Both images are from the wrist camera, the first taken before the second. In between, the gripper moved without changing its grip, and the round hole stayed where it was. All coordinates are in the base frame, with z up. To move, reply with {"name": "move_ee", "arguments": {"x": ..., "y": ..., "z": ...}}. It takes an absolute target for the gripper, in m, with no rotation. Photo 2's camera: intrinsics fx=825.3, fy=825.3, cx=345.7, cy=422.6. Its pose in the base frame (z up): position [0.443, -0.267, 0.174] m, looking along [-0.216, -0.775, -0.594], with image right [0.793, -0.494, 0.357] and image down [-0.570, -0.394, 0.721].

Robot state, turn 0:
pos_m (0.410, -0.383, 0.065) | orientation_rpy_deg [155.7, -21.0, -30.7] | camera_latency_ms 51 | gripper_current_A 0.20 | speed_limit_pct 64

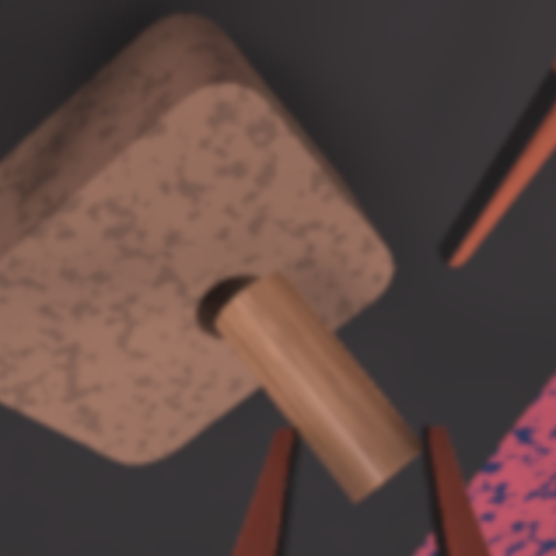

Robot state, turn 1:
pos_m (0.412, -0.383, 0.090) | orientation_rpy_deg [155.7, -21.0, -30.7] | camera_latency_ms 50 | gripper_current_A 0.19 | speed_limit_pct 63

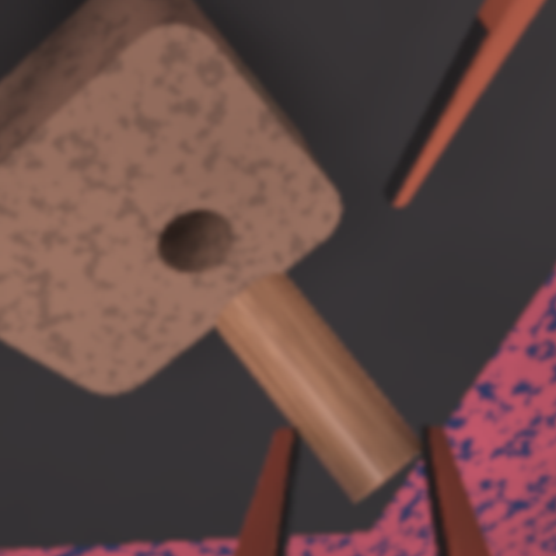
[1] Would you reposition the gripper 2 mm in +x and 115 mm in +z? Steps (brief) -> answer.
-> Now at (0.412, -0.383, 0.090)
Move by (0.002, 0.000, 0.115)
x: 0.412 + 0.002 = 0.414
y: -0.383 + 0.000 = -0.383
z: 0.090 + 0.115 = 0.205
Answer: {"name": "move_ee", "arguments": {"x": 0.414, "y": -0.383, "z": 0.205}}
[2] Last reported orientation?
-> [155.7, -21.0, -30.7]
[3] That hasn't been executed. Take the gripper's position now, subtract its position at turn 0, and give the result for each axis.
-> (0.002, 0.000, 0.025)
